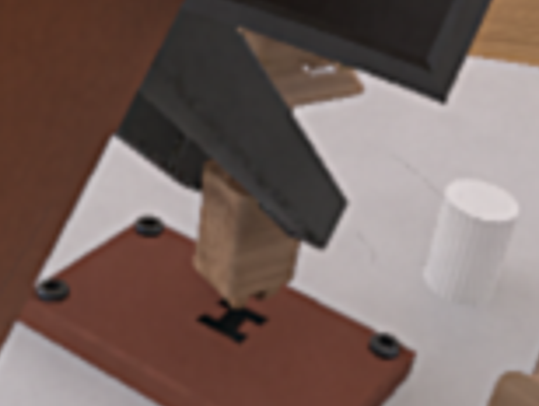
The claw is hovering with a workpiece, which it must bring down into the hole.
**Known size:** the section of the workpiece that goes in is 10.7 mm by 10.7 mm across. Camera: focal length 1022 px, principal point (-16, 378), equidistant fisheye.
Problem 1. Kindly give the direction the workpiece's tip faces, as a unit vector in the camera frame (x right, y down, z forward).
[0.03, 0.74, 0.67]
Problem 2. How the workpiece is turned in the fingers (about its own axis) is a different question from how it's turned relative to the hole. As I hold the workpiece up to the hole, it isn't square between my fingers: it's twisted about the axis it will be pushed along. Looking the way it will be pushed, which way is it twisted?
Clockwise
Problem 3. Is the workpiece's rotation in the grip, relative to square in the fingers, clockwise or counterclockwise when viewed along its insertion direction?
Clockwise
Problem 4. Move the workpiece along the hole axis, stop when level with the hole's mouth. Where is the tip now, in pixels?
(237, 312)
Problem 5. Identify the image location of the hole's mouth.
(232, 319)
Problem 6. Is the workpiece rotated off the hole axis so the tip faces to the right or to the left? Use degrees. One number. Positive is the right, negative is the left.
0
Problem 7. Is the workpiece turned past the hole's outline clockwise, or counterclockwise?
clockwise
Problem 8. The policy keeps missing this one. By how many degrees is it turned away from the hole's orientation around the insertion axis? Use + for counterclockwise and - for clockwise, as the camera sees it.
-23°
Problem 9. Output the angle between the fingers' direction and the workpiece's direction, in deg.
47
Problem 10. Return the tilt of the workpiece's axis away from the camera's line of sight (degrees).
54
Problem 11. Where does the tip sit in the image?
(241, 292)
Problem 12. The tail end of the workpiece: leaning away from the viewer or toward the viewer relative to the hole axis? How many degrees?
0 degrees
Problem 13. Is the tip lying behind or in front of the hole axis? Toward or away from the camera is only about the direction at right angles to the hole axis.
behind
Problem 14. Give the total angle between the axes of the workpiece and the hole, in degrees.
0
